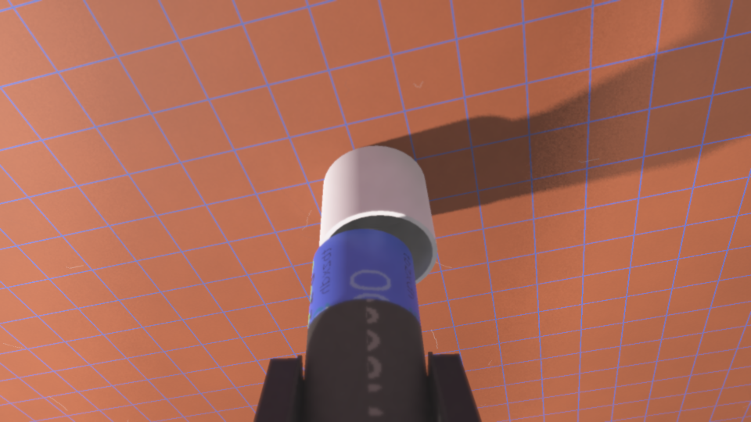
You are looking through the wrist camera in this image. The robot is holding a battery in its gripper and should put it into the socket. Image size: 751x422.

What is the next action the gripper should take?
Shift the battery 4 mm to the right and 3 mm nearer to the camera. Then push it straight in.
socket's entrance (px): (378, 256)
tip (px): (363, 264)
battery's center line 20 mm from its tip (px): (364, 327)
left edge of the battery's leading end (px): (313, 266)
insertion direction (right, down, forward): [-0.04, -0.65, 0.76]
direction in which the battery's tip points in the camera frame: [-0.04, -0.65, 0.76]
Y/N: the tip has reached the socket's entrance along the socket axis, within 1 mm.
yes
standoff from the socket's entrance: 0 mm
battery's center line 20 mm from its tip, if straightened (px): (364, 327)
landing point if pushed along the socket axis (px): (363, 264)
